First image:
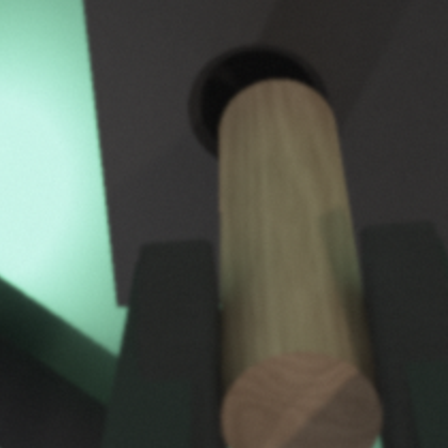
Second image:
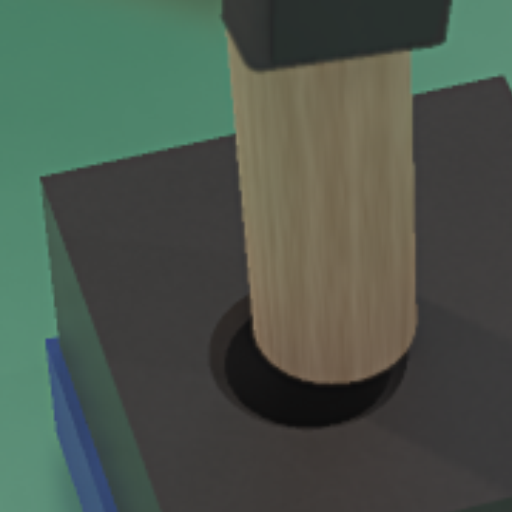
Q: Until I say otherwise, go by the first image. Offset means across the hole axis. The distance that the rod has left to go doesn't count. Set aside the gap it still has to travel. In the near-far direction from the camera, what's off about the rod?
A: It's too far from the camera.
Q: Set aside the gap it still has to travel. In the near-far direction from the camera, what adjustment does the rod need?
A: Move it nearer the camera.
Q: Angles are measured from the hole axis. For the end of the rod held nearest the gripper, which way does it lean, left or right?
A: right
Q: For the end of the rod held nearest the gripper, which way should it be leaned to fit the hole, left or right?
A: left
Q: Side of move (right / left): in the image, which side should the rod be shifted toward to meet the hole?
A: Left
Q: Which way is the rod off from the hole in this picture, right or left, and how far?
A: Right, 2 mm
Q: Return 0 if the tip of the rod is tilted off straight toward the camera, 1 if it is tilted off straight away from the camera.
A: 1
